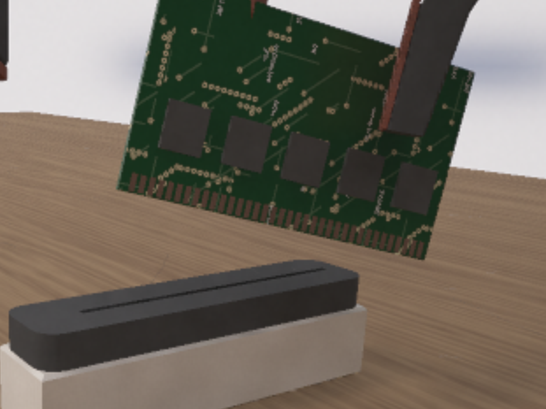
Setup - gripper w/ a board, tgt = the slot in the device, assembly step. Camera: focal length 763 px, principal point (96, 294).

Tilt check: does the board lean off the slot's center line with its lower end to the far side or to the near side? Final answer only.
Near side
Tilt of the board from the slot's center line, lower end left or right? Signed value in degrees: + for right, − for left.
-10
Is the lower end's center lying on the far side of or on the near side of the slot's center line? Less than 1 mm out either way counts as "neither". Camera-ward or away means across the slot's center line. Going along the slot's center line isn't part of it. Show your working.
Lower end at (279, 227), slot at (214, 288)
Gap along the axis ≈ 19.5 mm
Pushed straight in, it lands at (272, 313)
Its miss has a component of 21.2 px to the near side
Scale that way ≈ 1.27 px/mm
Offset = 21.2 / 1.27 = 16.7 mm
Answer: Near side
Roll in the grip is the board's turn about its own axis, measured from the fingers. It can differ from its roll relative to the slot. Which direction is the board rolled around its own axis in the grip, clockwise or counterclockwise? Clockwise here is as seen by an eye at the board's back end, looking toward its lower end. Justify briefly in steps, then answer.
Across its lower end, its midline runs from (123, 191) to (416, 259)
Square in the fingers, that would run from (122, 193) to (455, 265)
So it's rolled about 32° counterclockwise
Answer: Counterclockwise
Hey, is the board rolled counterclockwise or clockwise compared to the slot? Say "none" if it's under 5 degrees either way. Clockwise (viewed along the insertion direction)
Clockwise
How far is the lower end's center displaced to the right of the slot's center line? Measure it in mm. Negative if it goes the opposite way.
13.7
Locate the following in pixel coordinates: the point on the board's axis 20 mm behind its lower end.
(302, 135)
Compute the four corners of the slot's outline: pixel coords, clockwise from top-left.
(83, 309), (318, 268), (324, 270), (87, 312)
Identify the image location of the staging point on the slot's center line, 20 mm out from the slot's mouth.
(218, 208)
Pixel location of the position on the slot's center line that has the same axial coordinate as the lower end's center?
(218, 210)
